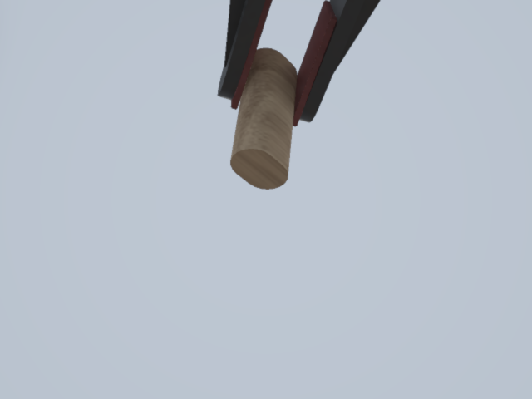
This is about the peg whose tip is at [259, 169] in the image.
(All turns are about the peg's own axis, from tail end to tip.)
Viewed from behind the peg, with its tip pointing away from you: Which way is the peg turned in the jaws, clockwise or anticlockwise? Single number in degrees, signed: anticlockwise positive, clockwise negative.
31
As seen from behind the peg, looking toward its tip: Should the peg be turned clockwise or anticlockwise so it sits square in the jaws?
clockwise
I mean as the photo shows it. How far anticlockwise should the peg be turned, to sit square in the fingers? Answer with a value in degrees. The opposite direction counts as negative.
31
